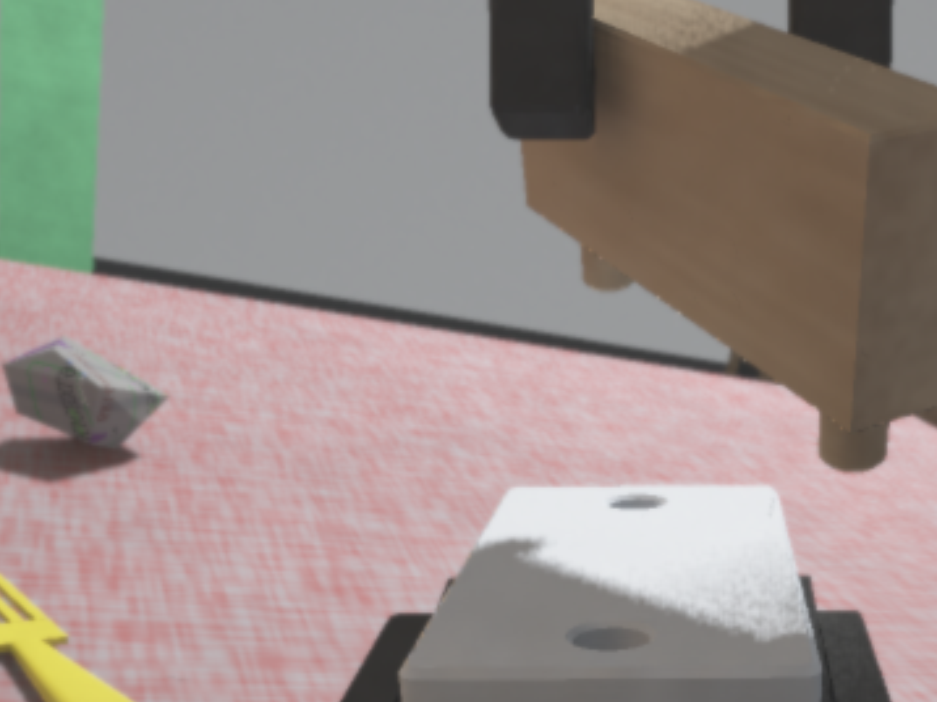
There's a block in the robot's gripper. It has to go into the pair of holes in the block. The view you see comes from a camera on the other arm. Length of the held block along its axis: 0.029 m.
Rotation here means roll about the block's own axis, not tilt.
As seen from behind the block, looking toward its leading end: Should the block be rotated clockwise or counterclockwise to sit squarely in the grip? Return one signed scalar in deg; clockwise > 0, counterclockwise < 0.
+30
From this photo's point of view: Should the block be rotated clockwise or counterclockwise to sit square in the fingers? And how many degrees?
clockwise, 30°
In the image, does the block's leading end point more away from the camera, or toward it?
away
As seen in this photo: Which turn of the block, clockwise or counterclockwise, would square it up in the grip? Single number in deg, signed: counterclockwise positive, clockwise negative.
-30
